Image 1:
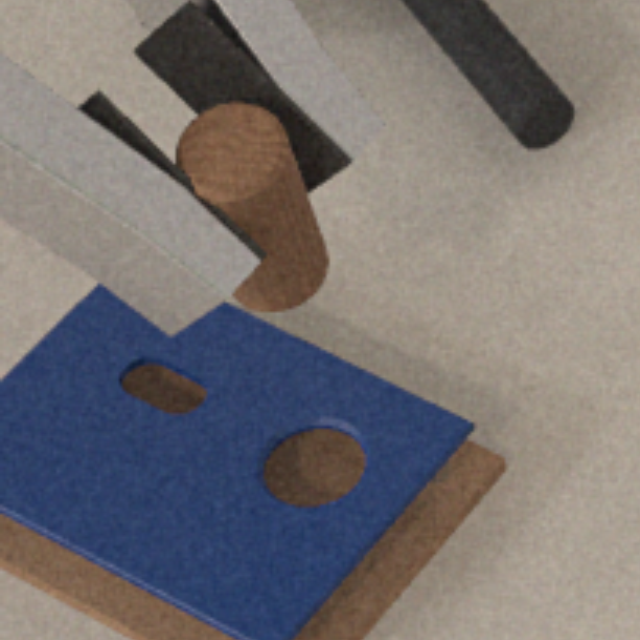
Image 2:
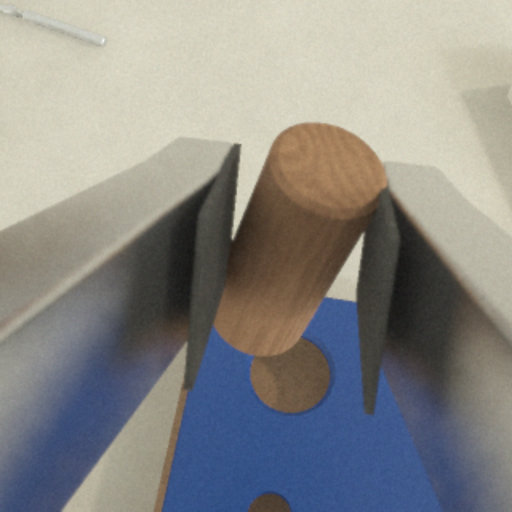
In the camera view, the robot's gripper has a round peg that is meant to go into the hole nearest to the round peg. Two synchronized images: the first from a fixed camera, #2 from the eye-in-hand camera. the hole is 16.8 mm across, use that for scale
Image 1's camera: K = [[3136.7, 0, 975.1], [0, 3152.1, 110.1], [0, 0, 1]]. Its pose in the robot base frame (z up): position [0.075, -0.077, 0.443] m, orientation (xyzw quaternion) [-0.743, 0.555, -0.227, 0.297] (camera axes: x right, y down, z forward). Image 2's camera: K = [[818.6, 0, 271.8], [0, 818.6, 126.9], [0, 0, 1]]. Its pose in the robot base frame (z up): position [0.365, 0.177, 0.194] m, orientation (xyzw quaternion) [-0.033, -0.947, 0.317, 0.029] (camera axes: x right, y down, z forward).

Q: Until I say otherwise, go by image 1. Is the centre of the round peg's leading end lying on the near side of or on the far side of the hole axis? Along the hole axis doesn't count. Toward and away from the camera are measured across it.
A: Far side
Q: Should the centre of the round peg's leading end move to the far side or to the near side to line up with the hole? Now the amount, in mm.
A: Near side, 9 mm
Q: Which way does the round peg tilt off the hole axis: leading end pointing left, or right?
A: Right
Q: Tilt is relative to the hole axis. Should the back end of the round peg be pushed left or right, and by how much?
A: Right, 4°
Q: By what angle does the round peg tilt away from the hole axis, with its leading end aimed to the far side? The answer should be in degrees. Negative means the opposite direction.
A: 14
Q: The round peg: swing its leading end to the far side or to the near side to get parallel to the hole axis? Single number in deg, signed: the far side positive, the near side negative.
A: -14
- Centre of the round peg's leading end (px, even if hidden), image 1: (277, 267)
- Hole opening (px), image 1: (313, 462)
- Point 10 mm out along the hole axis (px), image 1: (304, 424)
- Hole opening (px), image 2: (290, 370)
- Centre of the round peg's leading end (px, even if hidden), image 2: (256, 313)
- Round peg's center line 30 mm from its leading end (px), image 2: (309, 206)
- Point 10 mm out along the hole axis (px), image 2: (293, 352)
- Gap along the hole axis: 38 mm
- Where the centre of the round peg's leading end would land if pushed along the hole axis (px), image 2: (252, 392)
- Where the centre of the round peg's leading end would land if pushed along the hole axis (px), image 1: (312, 419)
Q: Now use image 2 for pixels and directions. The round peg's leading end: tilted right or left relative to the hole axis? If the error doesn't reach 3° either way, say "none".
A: Left
